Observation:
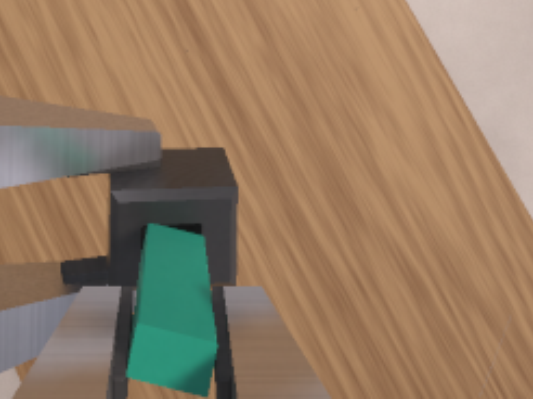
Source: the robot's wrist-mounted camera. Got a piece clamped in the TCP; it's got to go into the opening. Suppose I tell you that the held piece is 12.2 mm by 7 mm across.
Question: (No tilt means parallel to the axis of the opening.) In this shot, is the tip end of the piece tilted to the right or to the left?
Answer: It's tilted to the right.
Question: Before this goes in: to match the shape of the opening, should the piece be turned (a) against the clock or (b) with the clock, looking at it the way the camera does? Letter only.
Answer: a
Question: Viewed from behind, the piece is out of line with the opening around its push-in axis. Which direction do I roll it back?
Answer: Counterclockwise
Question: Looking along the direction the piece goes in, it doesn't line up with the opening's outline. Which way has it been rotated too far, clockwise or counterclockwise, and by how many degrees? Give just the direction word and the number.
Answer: clockwise 12
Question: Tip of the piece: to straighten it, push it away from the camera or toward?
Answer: Toward
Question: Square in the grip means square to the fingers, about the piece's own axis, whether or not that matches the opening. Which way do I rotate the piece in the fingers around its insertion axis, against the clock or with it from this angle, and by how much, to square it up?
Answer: Against the clock, 12°
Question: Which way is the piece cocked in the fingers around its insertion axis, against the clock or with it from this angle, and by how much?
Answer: With the clock, 12°
